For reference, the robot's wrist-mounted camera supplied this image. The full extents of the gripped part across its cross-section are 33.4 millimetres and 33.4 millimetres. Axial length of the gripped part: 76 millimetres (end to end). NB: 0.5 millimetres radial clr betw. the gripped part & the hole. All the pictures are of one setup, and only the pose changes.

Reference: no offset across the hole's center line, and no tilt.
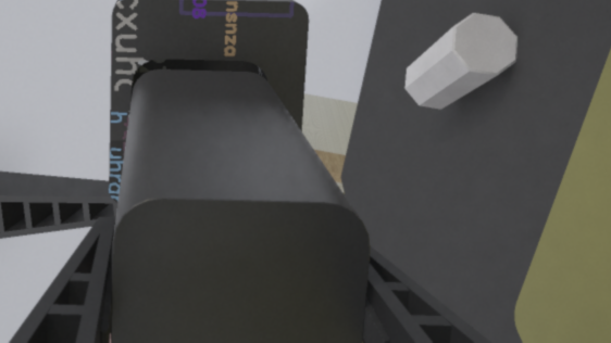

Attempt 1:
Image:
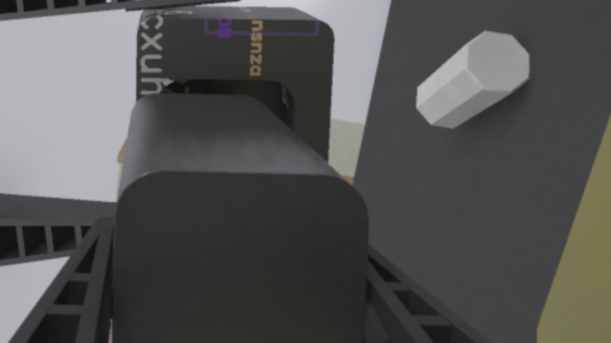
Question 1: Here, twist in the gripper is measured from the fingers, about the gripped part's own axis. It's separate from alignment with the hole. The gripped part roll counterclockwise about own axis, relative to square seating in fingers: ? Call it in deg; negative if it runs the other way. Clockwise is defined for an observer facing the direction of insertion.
0

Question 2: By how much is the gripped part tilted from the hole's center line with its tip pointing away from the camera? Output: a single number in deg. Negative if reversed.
+5

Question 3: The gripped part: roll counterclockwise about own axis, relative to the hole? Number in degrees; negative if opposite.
-1

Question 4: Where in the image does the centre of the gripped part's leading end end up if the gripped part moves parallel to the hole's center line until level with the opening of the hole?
[196, 152]

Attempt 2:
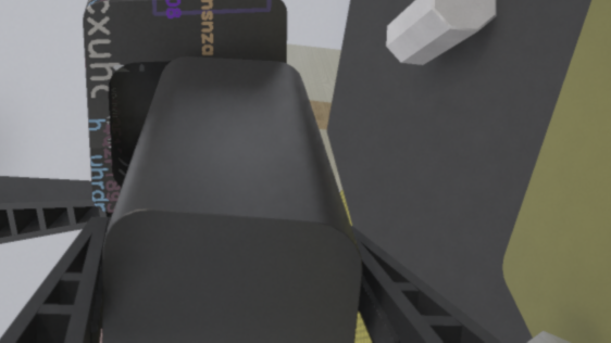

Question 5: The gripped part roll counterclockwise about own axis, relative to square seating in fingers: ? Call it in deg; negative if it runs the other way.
0

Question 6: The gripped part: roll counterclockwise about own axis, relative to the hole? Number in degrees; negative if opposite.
-3

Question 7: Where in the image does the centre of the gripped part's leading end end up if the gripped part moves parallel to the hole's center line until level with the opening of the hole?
[225, 118]

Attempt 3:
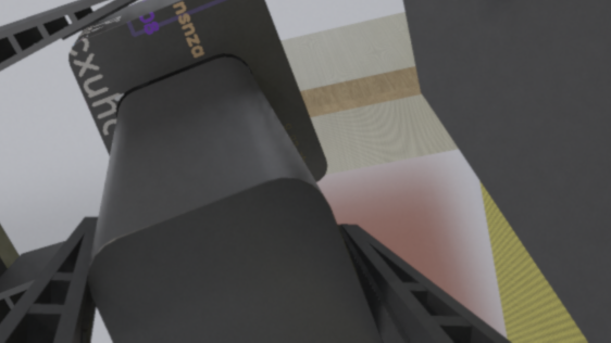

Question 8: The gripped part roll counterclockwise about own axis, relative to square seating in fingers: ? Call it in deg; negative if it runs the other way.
+24

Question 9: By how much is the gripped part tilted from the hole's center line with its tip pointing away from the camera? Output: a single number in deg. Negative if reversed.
0

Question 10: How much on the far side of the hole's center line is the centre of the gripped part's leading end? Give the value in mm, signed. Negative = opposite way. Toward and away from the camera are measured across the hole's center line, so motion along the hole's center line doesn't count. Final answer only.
0.0

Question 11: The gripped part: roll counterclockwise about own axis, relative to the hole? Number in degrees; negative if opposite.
0

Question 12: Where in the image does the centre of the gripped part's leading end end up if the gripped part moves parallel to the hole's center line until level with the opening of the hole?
[200, 135]
